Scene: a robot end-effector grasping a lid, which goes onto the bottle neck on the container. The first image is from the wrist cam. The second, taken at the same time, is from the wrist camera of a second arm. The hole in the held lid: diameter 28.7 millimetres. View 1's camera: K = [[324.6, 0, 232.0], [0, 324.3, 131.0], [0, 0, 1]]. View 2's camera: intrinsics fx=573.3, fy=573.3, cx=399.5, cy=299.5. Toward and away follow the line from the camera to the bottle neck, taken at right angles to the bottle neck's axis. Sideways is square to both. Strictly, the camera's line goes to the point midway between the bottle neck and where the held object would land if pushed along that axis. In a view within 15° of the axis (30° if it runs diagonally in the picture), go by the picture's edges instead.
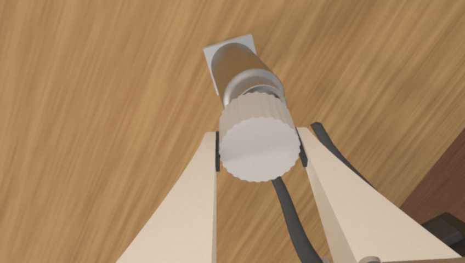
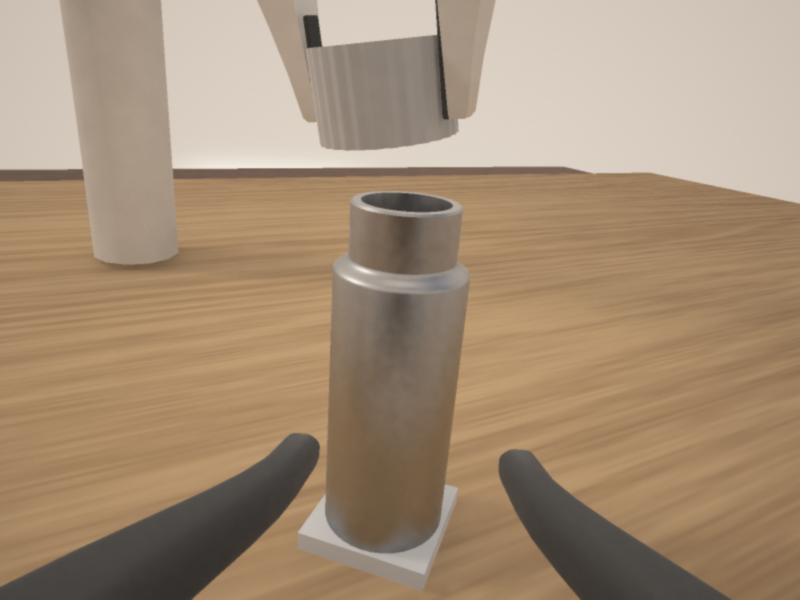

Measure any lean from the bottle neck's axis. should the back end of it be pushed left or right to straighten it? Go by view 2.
right

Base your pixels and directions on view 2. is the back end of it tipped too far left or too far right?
left

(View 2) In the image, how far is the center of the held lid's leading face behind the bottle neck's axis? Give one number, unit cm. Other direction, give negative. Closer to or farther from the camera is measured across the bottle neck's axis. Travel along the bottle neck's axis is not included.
0.31

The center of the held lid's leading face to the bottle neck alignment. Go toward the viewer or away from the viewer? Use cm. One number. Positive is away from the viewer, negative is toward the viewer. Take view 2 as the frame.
-0.31

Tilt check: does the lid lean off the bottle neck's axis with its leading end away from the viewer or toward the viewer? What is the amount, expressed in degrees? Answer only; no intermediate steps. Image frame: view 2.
Away, 3°

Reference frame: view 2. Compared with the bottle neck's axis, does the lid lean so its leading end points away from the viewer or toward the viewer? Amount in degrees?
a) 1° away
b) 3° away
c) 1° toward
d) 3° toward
b

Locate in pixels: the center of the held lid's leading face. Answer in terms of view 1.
(255, 124)

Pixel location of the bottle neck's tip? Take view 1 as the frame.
(261, 111)

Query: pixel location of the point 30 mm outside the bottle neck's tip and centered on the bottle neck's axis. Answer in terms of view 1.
(277, 137)

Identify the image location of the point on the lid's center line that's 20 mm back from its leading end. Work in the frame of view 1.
(259, 150)

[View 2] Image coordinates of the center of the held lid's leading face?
(389, 136)

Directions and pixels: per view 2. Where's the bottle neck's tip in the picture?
(407, 201)

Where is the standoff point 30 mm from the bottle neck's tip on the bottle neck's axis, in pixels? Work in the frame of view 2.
(417, 68)

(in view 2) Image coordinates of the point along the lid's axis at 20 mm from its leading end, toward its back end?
(380, 45)

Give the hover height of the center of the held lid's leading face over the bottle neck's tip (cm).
1.45 cm

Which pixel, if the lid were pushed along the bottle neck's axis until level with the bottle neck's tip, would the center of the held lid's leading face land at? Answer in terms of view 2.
(385, 197)

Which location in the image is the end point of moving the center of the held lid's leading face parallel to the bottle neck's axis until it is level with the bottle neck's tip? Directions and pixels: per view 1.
(249, 112)
